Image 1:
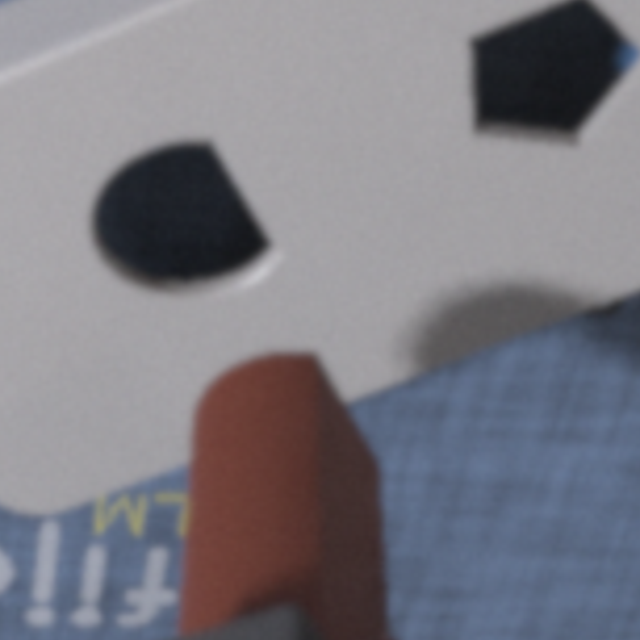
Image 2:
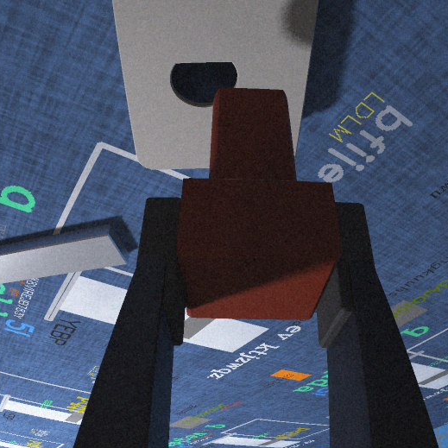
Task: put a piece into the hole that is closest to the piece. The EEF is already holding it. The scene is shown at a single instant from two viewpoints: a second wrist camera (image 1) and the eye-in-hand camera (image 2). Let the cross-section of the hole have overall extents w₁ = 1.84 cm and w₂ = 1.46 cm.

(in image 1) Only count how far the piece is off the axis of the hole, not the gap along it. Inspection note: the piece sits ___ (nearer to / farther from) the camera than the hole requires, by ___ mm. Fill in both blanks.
Farther from, 9 mm
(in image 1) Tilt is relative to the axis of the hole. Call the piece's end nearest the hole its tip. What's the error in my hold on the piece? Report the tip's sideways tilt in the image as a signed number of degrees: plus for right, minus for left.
6°
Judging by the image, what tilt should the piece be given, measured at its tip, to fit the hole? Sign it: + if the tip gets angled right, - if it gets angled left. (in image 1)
-6°
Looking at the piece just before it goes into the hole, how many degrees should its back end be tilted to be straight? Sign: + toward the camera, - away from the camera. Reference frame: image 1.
-2°
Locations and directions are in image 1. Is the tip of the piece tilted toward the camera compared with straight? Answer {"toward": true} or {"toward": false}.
{"toward": false}
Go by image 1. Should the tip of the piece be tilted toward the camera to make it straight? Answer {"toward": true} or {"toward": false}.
{"toward": true}
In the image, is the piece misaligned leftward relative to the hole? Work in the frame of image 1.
No
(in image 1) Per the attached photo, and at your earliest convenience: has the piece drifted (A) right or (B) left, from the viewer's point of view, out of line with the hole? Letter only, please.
A
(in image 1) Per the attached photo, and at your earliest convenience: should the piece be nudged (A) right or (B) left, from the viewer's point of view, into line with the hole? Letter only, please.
B
